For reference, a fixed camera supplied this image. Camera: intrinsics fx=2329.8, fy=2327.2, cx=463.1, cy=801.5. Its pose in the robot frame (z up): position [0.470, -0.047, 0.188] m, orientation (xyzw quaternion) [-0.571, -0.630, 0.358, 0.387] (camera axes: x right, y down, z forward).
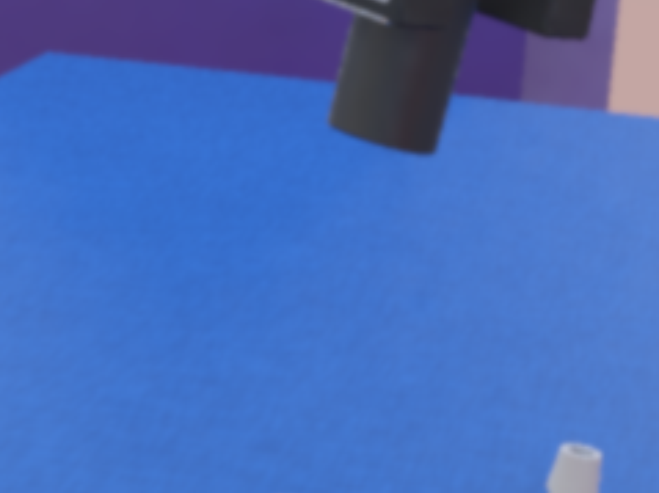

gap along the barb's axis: 0.0282 m

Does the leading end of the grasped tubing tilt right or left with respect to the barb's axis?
left

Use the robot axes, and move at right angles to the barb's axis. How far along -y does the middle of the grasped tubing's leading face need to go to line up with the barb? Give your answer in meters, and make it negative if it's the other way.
-0.0267
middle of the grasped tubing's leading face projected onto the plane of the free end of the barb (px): [333, 406]
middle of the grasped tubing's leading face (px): [380, 139]
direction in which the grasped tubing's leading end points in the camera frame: [-0.27, 0.89, 0.37]

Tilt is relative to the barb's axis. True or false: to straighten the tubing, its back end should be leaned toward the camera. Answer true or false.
true

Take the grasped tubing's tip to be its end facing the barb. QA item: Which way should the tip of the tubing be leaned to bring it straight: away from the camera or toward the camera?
The tip should be leaned 4° away from the camera.

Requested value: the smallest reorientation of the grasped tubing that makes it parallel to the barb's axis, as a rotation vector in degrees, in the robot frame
[4, 4, 0]

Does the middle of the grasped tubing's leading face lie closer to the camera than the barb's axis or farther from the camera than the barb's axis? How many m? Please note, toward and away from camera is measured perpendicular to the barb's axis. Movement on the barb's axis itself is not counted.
0.0025 m closer

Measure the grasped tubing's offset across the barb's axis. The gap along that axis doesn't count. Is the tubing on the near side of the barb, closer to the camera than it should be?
Yes

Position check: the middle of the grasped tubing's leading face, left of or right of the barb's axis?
left

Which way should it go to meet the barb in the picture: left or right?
Right
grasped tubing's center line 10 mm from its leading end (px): [407, 39]
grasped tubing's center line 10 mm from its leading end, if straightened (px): [399, 38]
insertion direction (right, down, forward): [-0.20, 0.88, 0.44]

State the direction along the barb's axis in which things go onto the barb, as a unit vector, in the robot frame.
[0.01, -0.12, -0.99]
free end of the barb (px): [581, 451]
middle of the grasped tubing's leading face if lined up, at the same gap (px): [641, 190]
